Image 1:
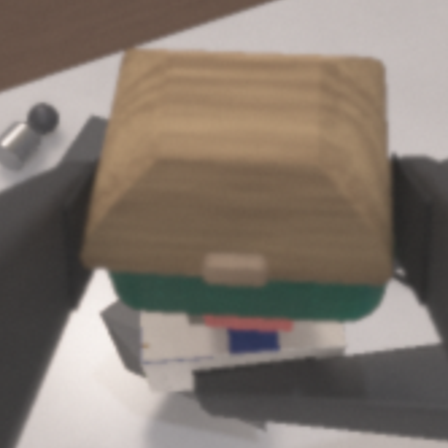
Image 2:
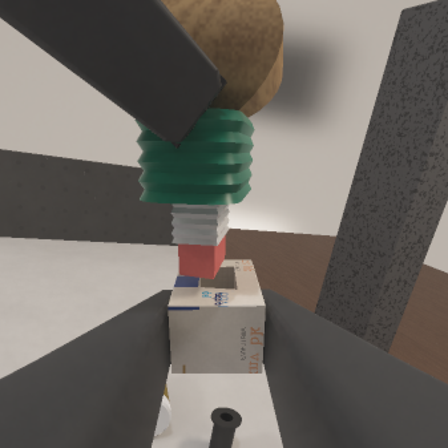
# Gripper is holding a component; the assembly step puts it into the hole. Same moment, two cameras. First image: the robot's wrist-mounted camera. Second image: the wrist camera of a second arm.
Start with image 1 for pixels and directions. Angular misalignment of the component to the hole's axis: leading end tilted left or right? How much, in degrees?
Right, 1 deg
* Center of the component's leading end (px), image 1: (250, 307)
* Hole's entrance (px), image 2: (217, 277)
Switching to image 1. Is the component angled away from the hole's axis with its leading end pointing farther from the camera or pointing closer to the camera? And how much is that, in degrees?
Closer, 1 deg
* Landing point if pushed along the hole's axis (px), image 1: (250, 315)
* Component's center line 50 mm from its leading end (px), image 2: (204, 10)
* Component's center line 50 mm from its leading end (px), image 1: (243, 121)
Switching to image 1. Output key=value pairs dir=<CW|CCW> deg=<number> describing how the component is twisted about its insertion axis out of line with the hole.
dir=CW deg=9
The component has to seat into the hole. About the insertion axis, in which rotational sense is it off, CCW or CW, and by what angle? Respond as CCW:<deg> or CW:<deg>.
CW:9
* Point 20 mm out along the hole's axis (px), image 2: (217, 193)
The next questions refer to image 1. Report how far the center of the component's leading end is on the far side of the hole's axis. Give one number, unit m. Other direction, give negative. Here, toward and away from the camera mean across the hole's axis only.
-0.0033
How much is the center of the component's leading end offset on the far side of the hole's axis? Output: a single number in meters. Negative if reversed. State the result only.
-0.0033
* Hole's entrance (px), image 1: (230, 298)
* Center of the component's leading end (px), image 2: (202, 267)
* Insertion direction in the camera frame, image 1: [0.01, 0.52, 0.85]
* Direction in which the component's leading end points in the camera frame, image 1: [0.02, 0.54, 0.84]
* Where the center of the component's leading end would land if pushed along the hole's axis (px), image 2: (203, 281)
